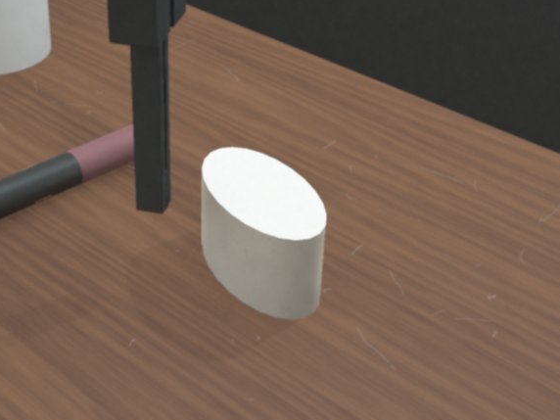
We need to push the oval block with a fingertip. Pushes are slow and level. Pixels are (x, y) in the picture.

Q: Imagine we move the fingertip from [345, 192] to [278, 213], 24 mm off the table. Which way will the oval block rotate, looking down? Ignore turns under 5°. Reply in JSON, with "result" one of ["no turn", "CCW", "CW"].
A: {"result": "no turn"}
